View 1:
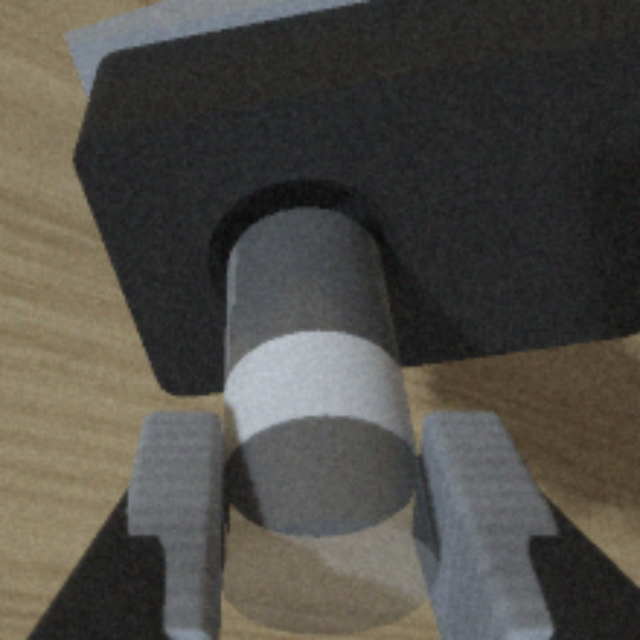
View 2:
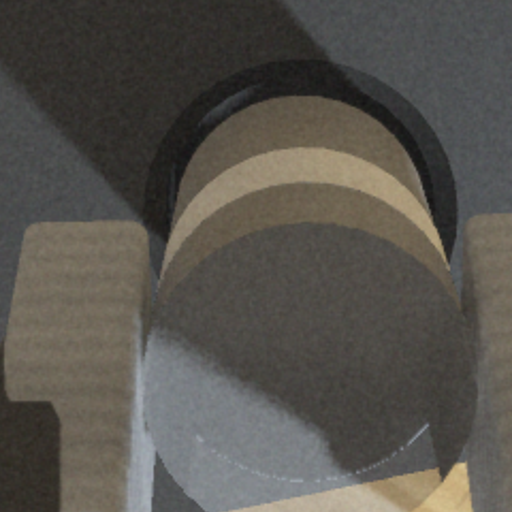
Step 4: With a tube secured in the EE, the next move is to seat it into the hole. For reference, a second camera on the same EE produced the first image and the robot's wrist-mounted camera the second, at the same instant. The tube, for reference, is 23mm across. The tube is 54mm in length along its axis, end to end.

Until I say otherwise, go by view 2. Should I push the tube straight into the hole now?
Yes. It's lined up and straight, so guide it straight in.
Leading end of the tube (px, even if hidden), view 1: (303, 268)
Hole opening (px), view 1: (303, 262)
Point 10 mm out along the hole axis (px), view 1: (306, 305)
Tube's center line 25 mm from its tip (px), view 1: (313, 387)
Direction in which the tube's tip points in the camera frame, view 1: [0.00, -0.70, 0.71]
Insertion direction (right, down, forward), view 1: [0.00, -0.70, 0.71]
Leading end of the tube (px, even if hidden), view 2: (300, 217)
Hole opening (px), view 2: (300, 215)
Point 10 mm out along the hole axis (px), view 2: (301, 239)
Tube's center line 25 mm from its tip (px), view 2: (304, 283)
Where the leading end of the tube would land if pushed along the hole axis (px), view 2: (300, 214)
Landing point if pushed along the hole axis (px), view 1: (303, 263)
